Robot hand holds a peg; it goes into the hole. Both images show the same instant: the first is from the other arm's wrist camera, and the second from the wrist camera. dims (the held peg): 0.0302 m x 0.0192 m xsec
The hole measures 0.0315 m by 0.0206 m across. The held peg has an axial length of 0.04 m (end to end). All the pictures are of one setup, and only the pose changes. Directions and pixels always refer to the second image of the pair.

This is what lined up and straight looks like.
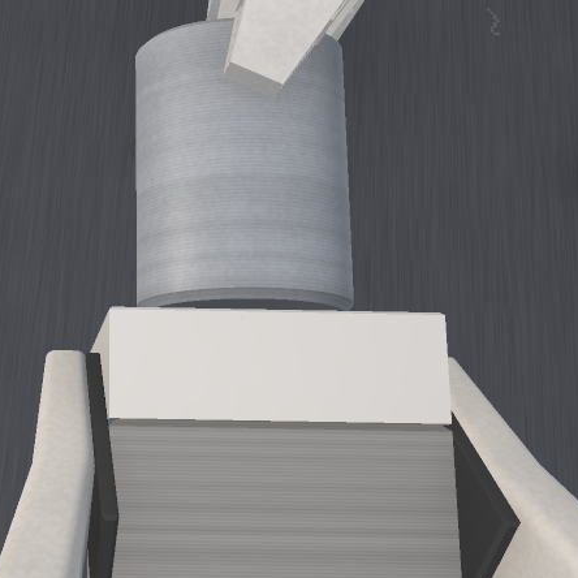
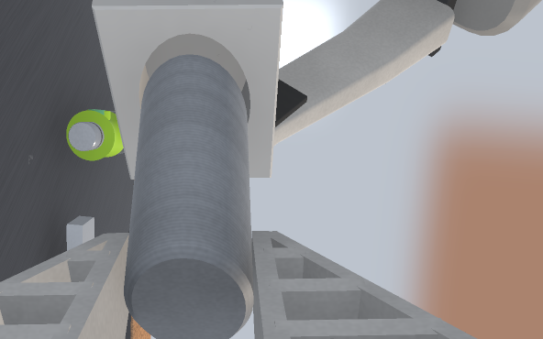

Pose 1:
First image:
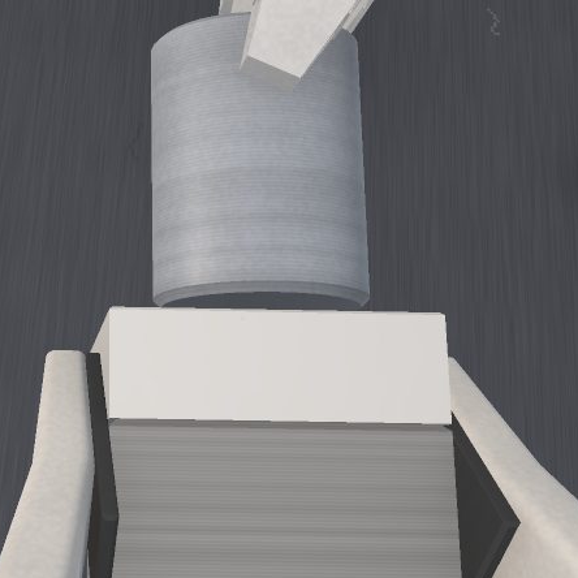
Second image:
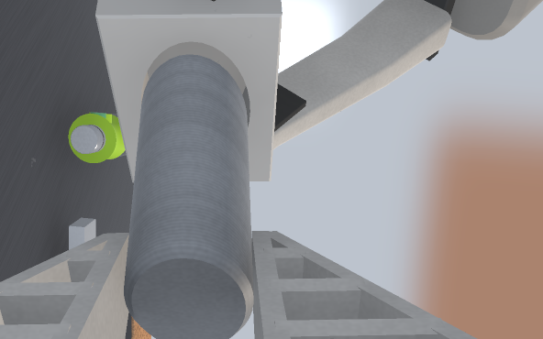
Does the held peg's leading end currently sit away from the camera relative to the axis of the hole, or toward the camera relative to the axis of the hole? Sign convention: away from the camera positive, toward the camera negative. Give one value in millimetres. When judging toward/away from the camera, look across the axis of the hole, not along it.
-2
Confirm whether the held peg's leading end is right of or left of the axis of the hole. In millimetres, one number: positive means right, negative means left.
0
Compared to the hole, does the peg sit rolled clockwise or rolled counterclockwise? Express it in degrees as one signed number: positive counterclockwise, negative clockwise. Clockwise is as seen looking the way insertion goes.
0

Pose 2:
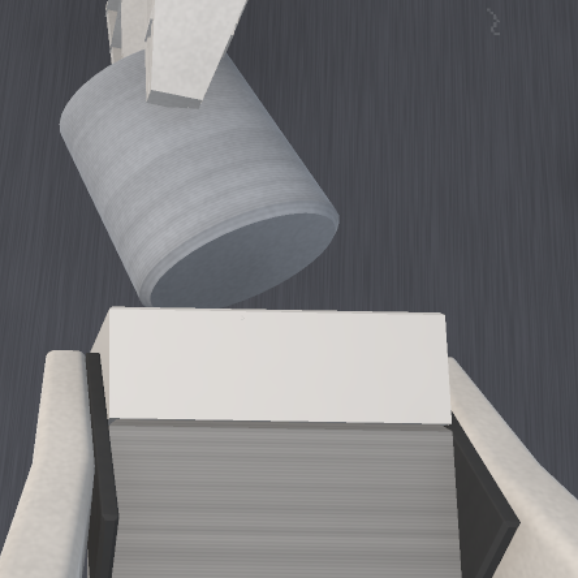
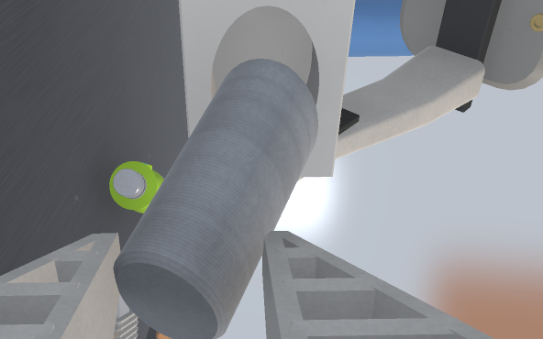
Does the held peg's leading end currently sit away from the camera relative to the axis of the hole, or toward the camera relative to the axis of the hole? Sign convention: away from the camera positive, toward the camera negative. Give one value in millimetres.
0
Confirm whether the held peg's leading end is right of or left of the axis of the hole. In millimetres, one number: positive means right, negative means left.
0
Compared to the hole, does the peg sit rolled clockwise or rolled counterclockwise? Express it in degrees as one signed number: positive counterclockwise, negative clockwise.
-10

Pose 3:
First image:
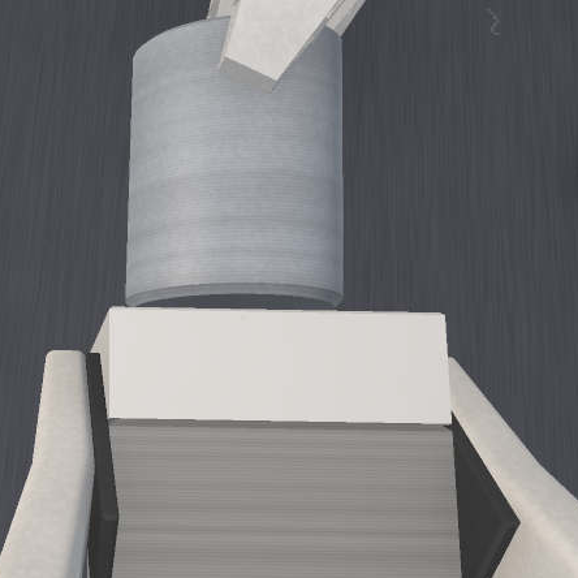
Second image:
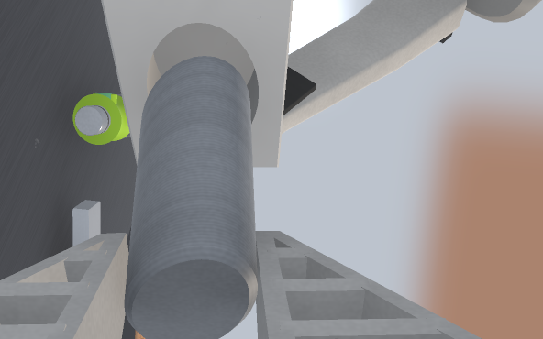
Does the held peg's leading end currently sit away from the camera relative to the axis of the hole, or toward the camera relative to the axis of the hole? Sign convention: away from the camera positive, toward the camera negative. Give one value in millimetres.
2
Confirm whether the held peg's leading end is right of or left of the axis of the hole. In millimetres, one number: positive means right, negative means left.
-1
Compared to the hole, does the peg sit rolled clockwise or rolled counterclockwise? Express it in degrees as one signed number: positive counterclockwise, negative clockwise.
-16

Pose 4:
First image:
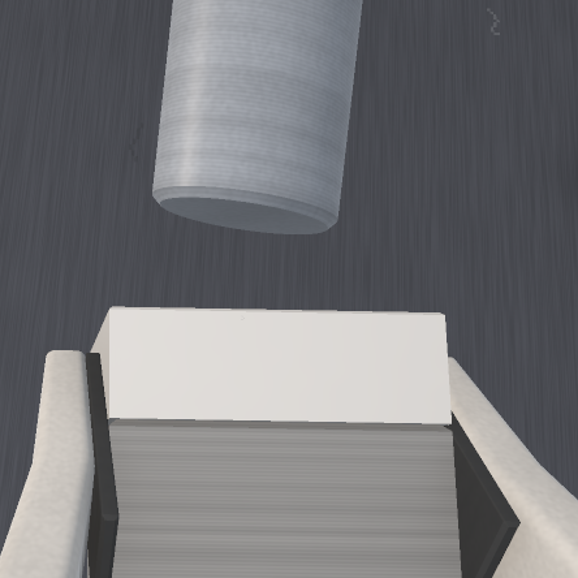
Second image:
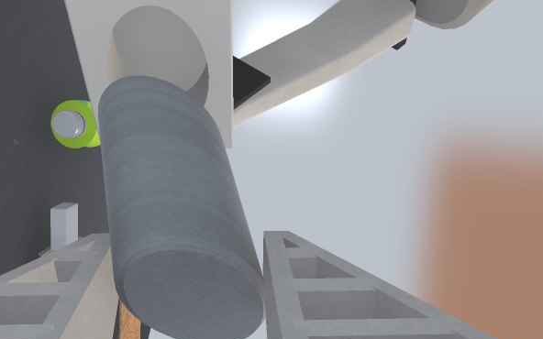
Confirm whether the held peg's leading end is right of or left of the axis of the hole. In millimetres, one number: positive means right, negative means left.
2
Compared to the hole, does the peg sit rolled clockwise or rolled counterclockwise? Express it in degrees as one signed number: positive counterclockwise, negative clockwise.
30
